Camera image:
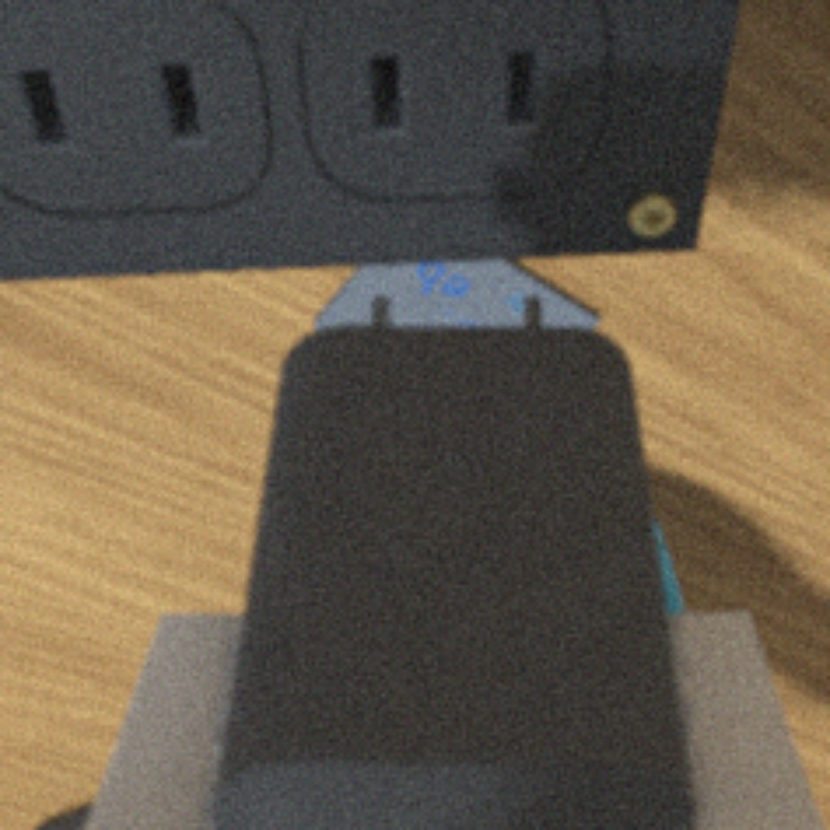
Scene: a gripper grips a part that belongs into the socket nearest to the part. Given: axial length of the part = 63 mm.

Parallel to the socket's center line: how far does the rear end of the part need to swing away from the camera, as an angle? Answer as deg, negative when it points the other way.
11
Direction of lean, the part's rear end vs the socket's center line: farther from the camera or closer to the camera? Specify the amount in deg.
Closer, 11°
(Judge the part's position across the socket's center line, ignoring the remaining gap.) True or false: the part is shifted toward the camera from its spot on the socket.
False
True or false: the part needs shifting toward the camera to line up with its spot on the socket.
True
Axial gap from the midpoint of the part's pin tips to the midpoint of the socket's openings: 26.2 mm
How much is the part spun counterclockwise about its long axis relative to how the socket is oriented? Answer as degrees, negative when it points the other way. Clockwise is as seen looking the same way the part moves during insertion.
-1
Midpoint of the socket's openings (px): [455, 94]
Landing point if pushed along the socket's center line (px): [441, 136]
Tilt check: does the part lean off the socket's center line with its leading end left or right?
Right
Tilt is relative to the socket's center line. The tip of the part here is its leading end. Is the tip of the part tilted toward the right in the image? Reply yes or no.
yes
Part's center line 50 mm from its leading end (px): [455, 768]
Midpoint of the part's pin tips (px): [457, 326]
